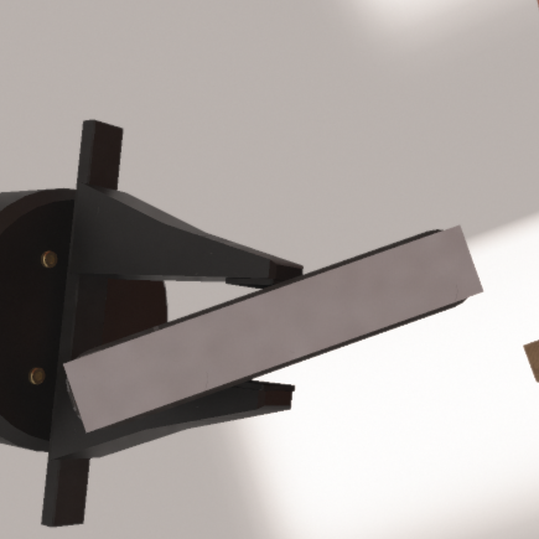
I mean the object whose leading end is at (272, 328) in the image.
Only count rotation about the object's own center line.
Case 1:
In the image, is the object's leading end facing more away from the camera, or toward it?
Toward
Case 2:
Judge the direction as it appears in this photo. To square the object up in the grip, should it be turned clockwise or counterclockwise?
Clockwise
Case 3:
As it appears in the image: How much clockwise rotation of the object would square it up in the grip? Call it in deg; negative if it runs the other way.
24
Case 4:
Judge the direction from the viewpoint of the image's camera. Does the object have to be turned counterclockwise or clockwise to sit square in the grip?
Clockwise
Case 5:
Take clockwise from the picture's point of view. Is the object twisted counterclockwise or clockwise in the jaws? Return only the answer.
Counterclockwise
